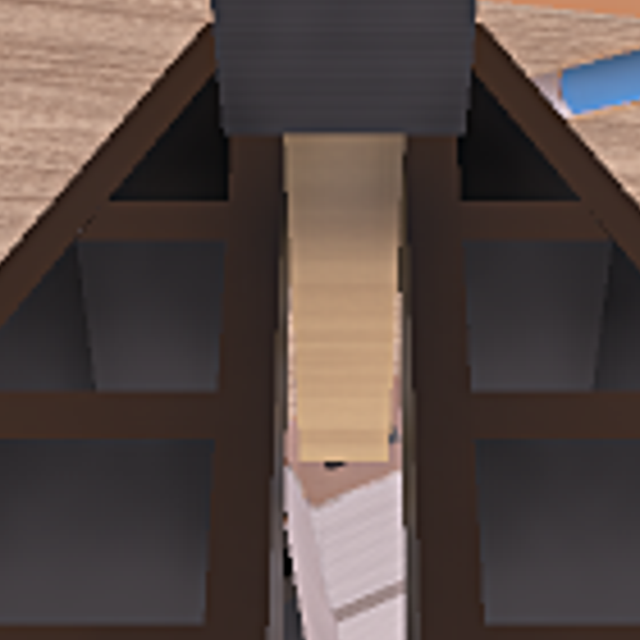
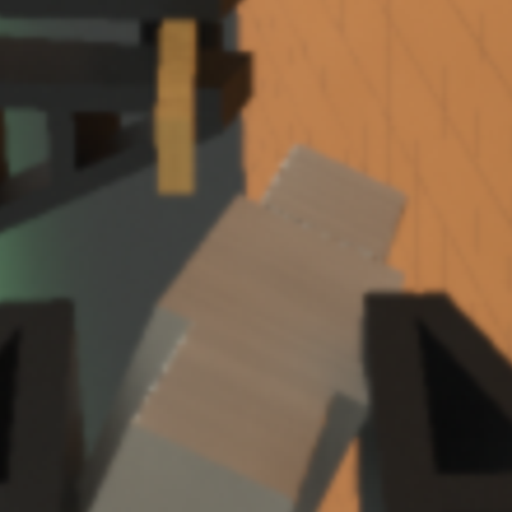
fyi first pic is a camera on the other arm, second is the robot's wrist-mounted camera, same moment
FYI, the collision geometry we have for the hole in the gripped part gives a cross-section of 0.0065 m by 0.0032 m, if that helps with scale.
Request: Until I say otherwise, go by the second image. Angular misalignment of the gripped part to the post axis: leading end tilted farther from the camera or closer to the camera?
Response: farther

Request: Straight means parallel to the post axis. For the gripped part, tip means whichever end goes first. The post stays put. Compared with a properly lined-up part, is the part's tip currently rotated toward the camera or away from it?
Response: The tip is rotated 5° away from the camera.

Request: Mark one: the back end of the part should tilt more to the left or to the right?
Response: right

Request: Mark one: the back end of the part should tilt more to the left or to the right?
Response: right

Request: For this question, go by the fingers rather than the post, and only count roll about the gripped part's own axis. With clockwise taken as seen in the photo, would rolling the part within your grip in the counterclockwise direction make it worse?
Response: No

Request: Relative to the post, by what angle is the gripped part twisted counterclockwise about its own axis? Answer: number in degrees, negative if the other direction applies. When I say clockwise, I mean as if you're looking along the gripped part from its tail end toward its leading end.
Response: -25

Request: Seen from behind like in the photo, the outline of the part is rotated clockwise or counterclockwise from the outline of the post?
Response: clockwise

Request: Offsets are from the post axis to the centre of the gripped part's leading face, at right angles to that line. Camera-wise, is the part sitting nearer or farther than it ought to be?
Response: nearer

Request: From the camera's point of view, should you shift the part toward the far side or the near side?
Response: The far side

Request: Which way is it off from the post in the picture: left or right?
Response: Right

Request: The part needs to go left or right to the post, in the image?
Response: Left
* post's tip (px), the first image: [344, 442]
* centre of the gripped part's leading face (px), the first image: [356, 440]
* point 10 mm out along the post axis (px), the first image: [344, 495]
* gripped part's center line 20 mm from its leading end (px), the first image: [374, 561]
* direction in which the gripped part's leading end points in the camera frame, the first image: [-0.08, -0.61, -0.79]
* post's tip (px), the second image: [174, 155]
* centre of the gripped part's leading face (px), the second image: [316, 244]
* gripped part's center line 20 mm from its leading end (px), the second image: [275, 331]
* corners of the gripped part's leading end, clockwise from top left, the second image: [295, 139], [411, 195], [336, 346], [225, 292]
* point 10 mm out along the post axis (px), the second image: [173, 196]
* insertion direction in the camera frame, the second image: [0.01, -0.47, 0.88]
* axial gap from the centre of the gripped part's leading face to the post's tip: 24.1 mm
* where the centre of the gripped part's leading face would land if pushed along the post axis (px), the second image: [302, 139]
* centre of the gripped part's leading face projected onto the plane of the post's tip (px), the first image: [358, 310]

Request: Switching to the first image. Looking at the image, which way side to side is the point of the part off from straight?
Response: Left

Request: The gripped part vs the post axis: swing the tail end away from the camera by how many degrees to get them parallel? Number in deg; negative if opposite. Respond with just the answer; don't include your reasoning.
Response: 10
